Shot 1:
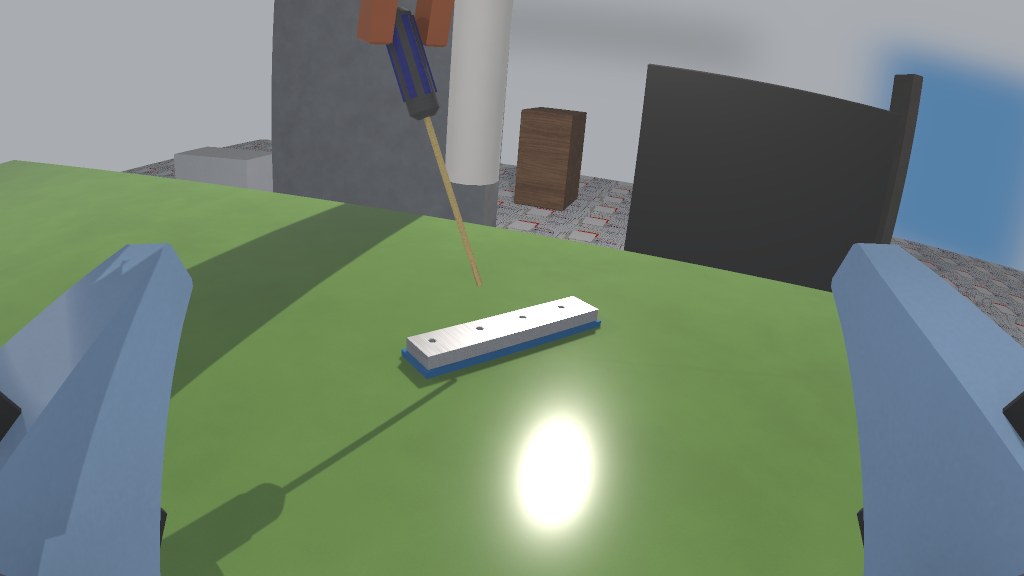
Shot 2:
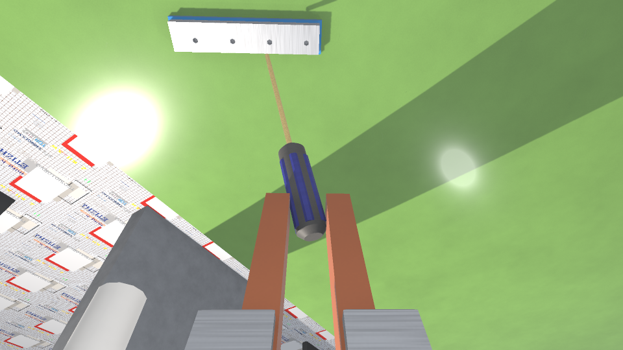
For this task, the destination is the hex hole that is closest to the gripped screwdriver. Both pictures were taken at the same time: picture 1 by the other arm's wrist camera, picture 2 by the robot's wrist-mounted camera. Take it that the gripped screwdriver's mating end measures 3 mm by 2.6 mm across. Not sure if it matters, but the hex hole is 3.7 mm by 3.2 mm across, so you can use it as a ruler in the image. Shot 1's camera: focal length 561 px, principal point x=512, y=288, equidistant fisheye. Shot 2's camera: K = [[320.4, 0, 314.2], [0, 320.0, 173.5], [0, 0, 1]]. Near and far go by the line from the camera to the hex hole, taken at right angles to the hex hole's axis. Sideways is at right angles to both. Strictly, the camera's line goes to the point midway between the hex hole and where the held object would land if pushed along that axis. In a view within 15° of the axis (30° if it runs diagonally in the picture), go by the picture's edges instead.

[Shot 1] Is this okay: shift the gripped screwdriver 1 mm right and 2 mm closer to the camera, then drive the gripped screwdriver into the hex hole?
Not yet. Tilt the gripped screwdriver's rear end 21° right and 6° closer to the camera, pivoting on its tip. Then make that move, and push it straight in.
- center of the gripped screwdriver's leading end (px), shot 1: x=479, y=285
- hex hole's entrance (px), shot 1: x=479, y=328
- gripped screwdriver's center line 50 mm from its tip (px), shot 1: x=448, y=186
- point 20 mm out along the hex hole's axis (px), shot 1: x=482, y=291
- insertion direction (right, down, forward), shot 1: [-0.08, 0.92, 0.38]
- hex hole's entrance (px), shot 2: x=269, y=42
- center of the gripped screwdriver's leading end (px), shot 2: x=266, y=55
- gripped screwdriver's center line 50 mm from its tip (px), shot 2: x=279, y=105
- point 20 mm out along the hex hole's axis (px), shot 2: x=267, y=50
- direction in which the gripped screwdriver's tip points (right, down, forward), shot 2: [-0.24, -0.81, 0.54]
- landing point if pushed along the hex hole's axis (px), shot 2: x=269, y=45
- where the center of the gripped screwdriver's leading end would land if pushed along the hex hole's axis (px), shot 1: x=477, y=326

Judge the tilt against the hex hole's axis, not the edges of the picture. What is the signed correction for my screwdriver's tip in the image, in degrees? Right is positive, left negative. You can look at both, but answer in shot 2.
18°
